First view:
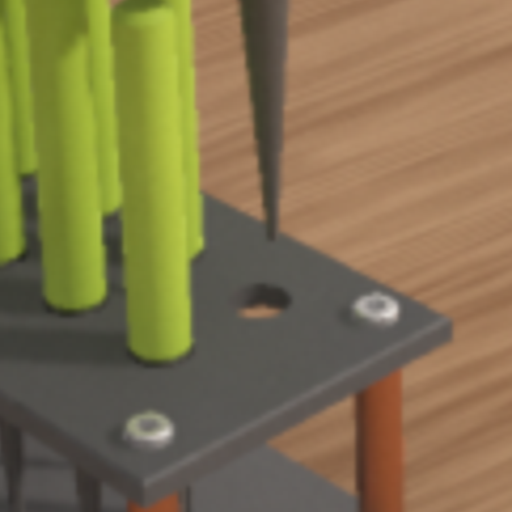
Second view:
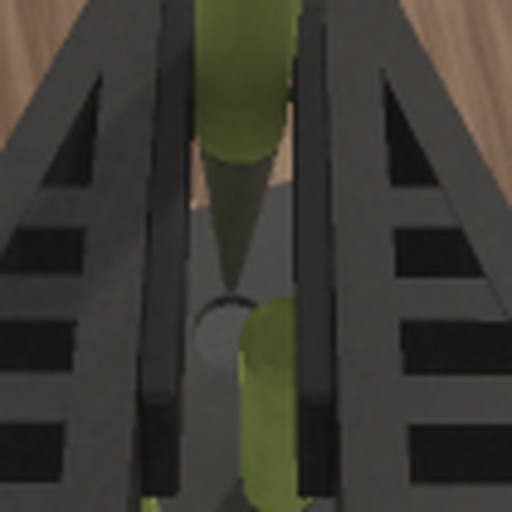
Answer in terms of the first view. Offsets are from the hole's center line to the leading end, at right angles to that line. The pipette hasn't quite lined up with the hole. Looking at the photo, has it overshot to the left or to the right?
It has overshot to the right.

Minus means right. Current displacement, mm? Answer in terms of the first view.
-1.6 mm

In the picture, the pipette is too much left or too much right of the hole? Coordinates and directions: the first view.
Too much right

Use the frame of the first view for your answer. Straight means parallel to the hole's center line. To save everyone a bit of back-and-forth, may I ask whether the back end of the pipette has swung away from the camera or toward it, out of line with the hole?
Toward

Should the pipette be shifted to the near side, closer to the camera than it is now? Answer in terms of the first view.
Yes
